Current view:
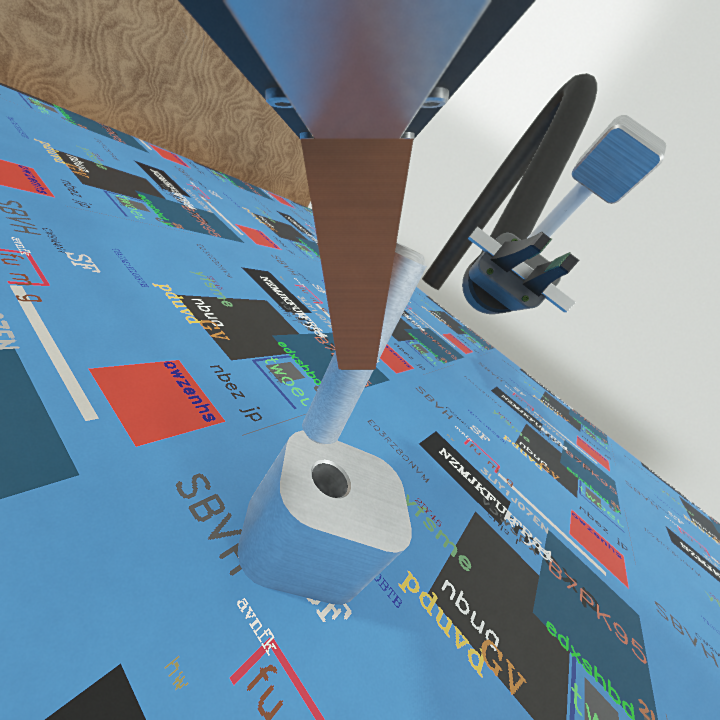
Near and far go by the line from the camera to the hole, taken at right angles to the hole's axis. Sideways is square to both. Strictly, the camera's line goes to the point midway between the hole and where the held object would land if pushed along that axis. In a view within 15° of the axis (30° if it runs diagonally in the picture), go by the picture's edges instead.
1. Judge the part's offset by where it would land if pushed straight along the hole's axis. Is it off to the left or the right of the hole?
left
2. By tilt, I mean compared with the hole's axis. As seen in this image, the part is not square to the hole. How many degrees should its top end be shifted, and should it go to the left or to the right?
7 degrees, to the right
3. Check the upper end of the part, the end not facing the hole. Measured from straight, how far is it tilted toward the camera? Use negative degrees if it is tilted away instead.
-2°
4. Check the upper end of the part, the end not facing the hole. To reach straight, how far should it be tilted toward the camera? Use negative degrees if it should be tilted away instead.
2°
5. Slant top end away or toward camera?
toward
